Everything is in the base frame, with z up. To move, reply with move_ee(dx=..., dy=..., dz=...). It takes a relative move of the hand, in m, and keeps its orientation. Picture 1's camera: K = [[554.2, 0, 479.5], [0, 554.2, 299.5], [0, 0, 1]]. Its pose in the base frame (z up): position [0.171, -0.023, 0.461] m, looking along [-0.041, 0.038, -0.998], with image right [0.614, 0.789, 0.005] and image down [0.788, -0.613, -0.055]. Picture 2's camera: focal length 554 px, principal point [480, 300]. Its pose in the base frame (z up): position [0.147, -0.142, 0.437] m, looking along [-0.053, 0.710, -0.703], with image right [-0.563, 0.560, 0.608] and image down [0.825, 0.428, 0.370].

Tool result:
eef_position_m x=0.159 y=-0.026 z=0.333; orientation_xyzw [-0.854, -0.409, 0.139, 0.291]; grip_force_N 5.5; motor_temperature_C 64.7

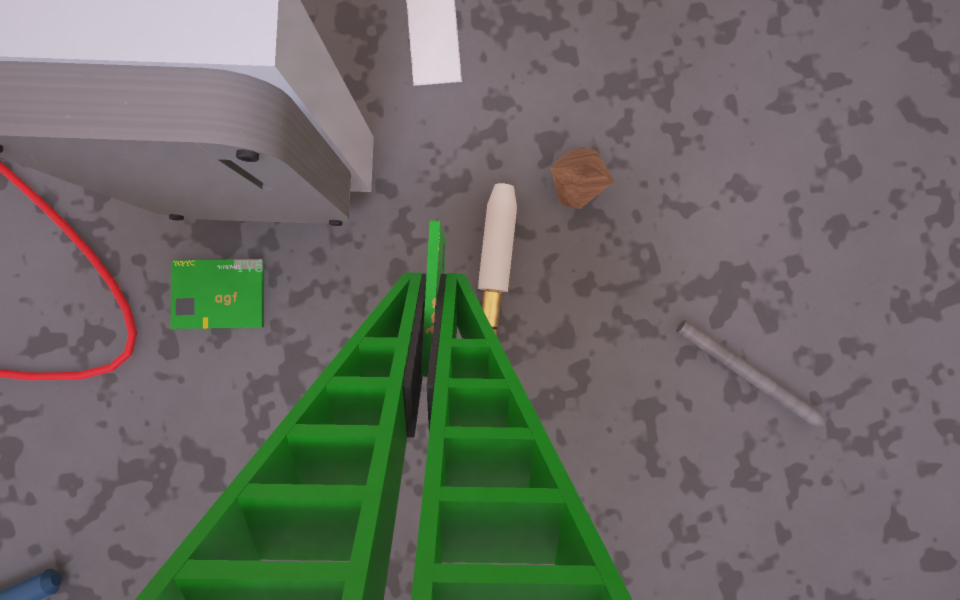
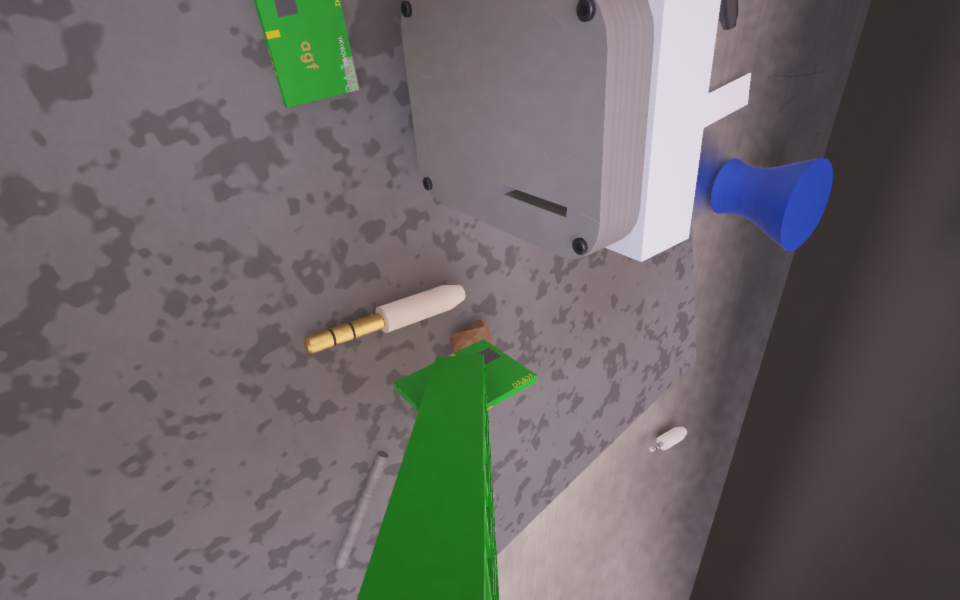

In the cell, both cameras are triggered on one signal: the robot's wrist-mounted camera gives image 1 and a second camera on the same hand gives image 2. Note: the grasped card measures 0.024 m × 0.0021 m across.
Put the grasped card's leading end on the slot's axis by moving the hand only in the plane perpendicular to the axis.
move_ee(dx=-0.029, dy=-0.034, dz=-0.001)
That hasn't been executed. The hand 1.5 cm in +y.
move_ee(dx=0.000, dy=0.015, dz=0.000)
